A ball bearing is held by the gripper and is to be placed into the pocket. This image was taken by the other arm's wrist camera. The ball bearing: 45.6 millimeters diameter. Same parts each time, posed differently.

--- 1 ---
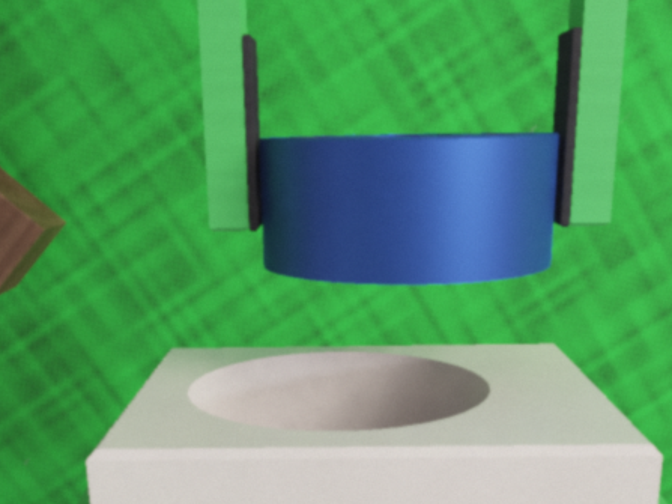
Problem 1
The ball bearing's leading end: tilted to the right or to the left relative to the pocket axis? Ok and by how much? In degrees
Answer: 0°

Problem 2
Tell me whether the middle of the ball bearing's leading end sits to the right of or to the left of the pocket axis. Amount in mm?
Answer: 10.5 mm right
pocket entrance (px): [338, 385]
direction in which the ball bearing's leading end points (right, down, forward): [0.02, 0.95, 0.32]

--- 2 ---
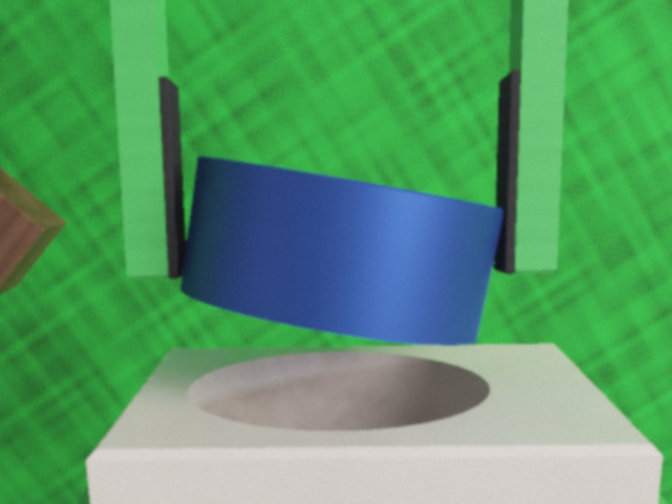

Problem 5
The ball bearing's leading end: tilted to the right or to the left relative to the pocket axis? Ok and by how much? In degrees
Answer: 11° left

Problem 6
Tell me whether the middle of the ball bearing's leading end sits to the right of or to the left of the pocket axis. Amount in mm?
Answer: 1.3 mm left
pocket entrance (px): [338, 385]
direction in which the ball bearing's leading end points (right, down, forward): [-0.17, 0.95, 0.25]
